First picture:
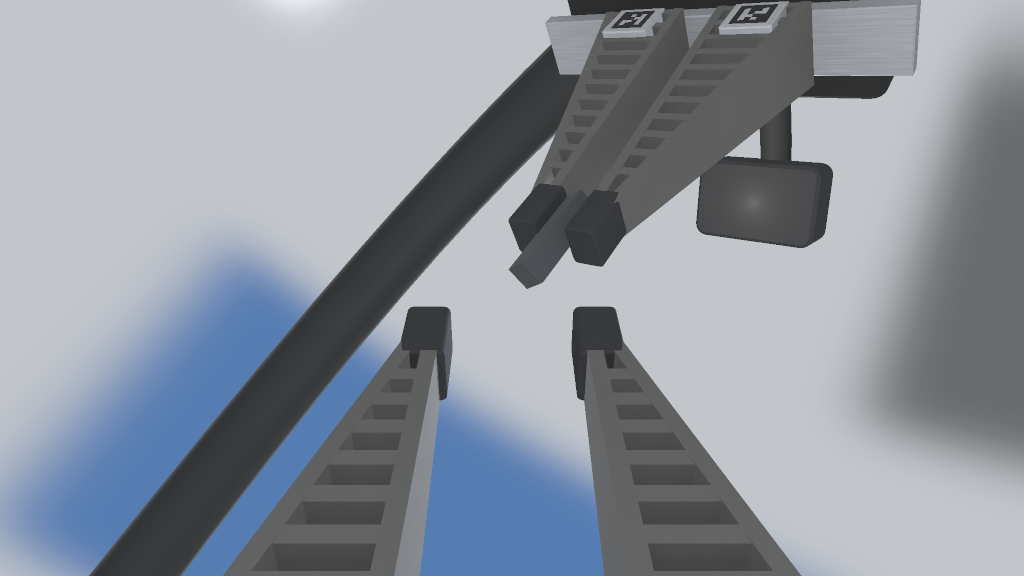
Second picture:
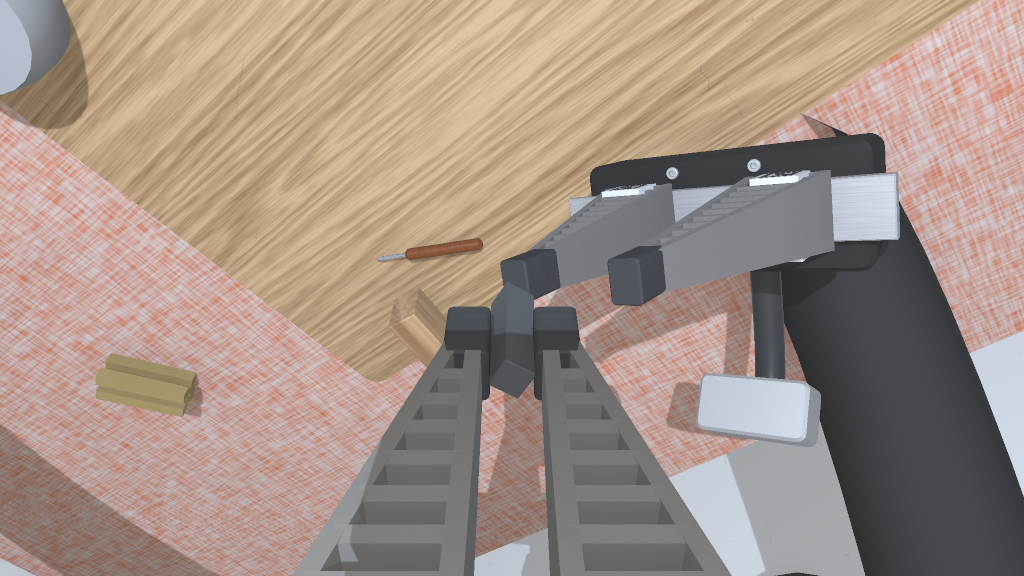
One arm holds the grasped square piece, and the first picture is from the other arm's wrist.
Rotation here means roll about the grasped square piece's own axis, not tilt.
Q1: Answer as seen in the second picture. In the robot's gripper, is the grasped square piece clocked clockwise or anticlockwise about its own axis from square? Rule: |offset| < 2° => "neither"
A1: Clockwise
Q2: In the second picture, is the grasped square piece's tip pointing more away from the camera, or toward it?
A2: Away
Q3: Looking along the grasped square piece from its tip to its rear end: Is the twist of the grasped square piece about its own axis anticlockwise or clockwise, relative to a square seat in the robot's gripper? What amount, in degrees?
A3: Anticlockwise, 31.4°
